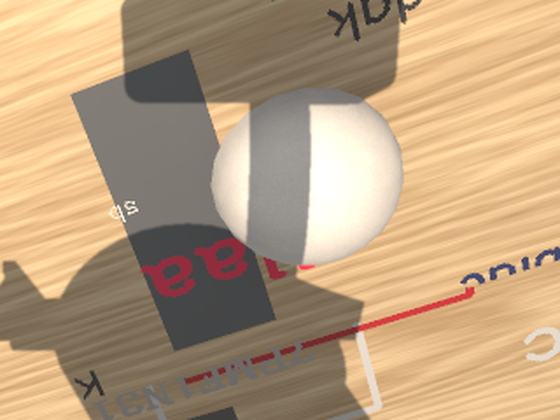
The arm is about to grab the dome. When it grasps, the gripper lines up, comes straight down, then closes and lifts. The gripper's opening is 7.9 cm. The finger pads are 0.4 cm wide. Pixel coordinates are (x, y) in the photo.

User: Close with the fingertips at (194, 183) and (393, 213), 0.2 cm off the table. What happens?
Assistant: It's held firmly, and lifts cleanly.
